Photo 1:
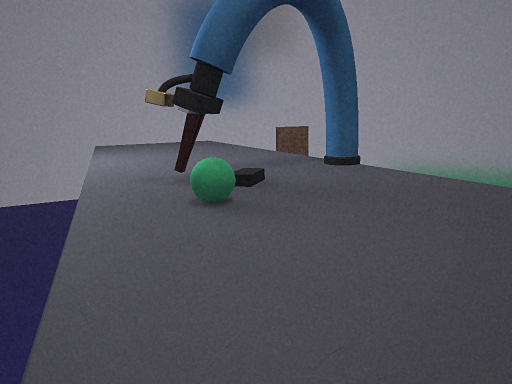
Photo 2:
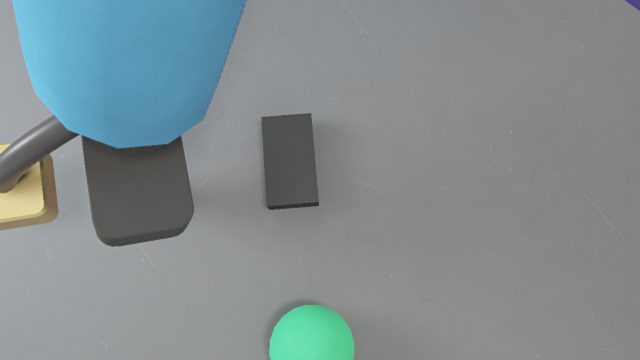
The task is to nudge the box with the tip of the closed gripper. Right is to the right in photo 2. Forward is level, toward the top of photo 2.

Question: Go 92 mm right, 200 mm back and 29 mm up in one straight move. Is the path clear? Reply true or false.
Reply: true
